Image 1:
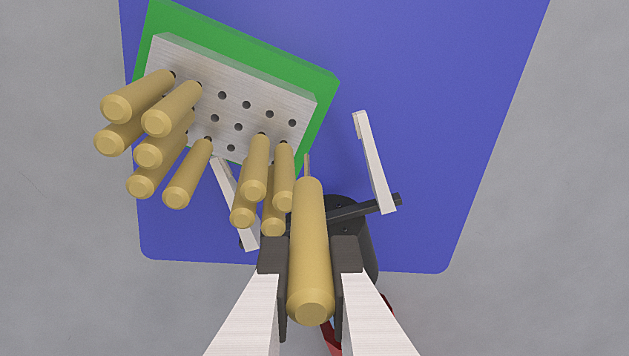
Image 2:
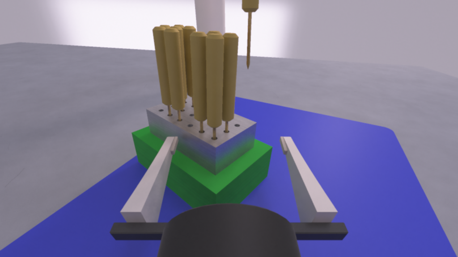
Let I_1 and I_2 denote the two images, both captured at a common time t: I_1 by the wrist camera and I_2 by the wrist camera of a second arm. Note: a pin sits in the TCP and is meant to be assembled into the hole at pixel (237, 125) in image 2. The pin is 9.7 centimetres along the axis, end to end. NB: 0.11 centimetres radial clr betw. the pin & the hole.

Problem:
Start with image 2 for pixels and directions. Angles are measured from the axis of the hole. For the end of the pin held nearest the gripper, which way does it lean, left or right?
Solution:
left
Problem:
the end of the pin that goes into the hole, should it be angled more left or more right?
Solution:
left
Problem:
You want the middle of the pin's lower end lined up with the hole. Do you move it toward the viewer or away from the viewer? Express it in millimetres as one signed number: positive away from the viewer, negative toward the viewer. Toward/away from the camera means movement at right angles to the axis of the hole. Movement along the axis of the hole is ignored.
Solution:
1.1
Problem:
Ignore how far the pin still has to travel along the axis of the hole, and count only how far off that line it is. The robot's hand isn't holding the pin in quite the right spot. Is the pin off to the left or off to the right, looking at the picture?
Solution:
It's off to the right.
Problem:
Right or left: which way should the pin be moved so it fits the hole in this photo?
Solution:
left
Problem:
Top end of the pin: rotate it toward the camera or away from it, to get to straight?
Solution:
Toward
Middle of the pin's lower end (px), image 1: (306, 153)
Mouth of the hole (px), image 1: (292, 122)
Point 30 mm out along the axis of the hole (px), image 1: (294, 140)
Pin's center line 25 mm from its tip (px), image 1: (307, 175)
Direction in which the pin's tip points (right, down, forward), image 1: [-0.03, -0.41, 0.91]
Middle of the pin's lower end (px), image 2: (247, 69)
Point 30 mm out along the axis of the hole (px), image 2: (239, 91)
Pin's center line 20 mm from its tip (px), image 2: (249, 39)
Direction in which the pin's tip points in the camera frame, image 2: [0.01, 0.89, 0.46]
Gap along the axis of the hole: 47.8 mm
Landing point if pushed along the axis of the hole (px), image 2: (242, 126)
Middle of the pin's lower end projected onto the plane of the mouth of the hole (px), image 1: (300, 122)
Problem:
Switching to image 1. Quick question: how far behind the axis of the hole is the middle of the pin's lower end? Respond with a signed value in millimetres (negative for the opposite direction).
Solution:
0.7
